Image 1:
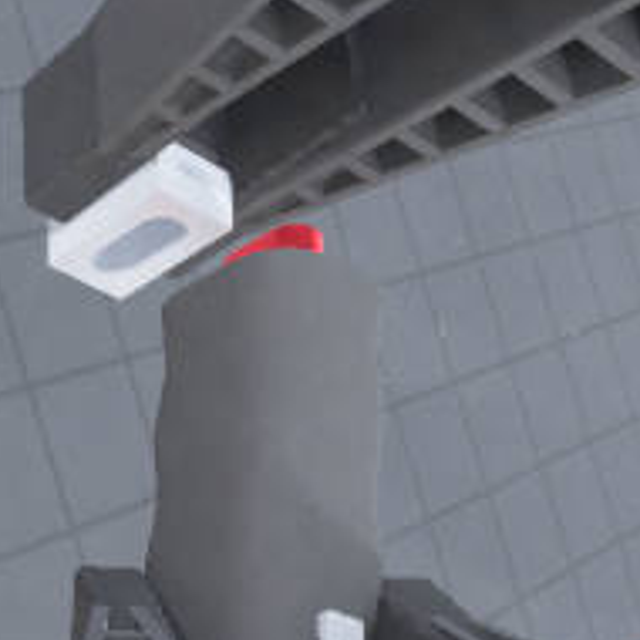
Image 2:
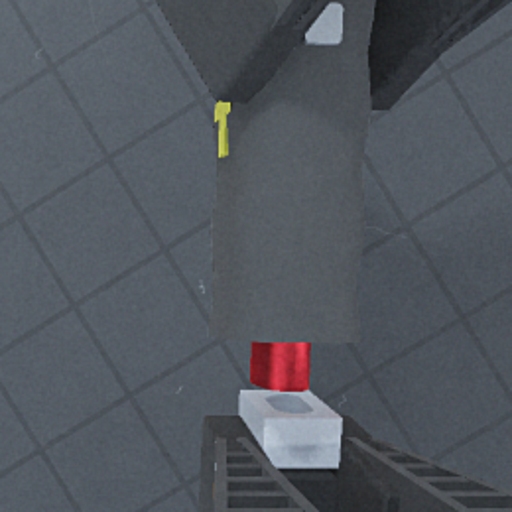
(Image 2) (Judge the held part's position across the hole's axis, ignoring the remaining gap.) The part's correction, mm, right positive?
1.6 mm

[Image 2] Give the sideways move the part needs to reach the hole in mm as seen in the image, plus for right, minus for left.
+1.6 mm

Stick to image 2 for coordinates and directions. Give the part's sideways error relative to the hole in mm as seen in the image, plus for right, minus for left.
-1.6 mm

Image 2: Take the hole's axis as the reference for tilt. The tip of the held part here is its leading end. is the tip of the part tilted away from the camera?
no

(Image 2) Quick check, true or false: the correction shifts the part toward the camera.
False

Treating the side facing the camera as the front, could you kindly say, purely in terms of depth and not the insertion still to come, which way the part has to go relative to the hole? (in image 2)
Toward the back

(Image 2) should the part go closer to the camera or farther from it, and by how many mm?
farther from the camera, 17.0 mm
